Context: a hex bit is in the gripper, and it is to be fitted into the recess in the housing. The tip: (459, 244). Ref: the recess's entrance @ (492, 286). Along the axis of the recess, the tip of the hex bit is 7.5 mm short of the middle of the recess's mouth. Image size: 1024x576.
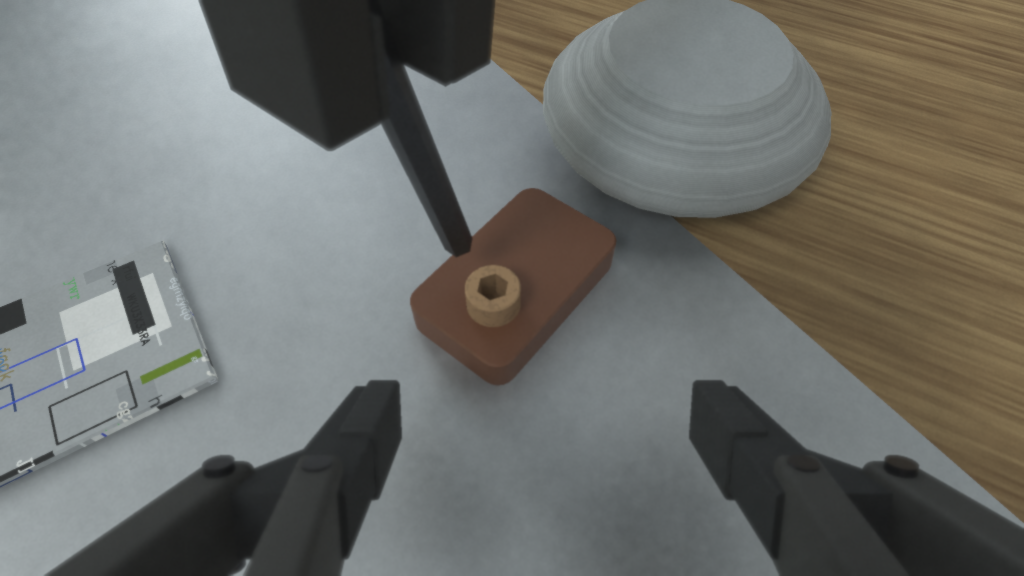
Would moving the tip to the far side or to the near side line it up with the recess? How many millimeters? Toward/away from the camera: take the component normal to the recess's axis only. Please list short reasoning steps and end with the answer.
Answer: Tip at (459, 244), recess at (492, 286)
Gap along the axis ≈ 7.5 mm
Pushed straight in, it lands at (461, 262)
Its miss has a component of 27.3 px to the far side
Scale that way ≈ 3.12 px/mm
Offset = 27.3 / 3.12 = 8.8 mm
Answer: 8.8 mm to the near side
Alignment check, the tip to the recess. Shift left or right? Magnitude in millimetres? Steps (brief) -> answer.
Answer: Tip at (459, 244), recess at (492, 286)
Gap along the axis ≈ 7.5 mm
Pushed straight in, it lands at (461, 262)
Its miss has a component of 29.1 px left
Scale that way ≈ 3.83 px/mm
Offset = 29.1 / 3.83 = 7.6 mm
Answer: 7.6 mm right
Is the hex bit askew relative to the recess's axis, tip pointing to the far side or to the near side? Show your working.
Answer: Tip at (459, 244)
50 mm back along its center line: (404, 123)
If it were straight, that would be at (439, 80)
The difference has a component of 33.8 px to the near side
At about 3.57 px/mm, that's 33.8 / 3.57 = 9.5 mm
Its tail end leans asin(9.5 / 50) = 11° that way, so its tip points to the far side
Answer: Far side
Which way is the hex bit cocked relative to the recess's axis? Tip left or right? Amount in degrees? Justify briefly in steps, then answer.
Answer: Tip at (459, 244)
50 mm back along its center line: (404, 123)
If it were straight, that would be at (439, 80)
The difference has a component of 37.2 px left
At about 5.47 px/mm, that's 37.2 / 5.47 = 6.8 mm
Its tail end leans asin(6.8 / 50) = 8° that way, so its tip points right
Answer: 8 degrees right
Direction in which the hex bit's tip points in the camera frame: [0.12, 0.37, 0.92]
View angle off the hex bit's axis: 29 degrees
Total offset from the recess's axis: 11.6 mm
